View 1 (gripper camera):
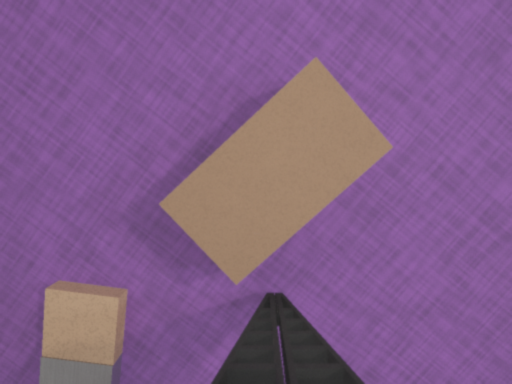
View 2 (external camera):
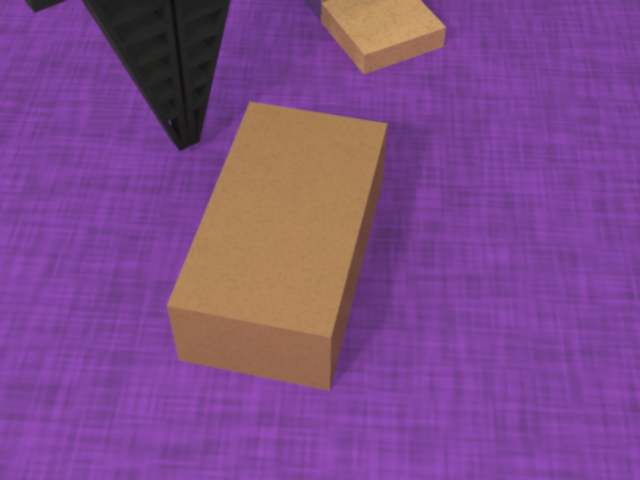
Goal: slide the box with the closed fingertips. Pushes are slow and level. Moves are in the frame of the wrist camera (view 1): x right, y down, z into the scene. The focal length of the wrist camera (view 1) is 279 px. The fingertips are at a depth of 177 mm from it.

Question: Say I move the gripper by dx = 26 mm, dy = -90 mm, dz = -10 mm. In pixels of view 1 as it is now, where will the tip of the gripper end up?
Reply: [319, 154]

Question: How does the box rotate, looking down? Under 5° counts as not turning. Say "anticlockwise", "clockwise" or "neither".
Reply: anticlockwise

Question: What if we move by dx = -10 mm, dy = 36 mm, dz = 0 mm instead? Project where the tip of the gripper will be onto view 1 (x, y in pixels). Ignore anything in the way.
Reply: [258, 355]
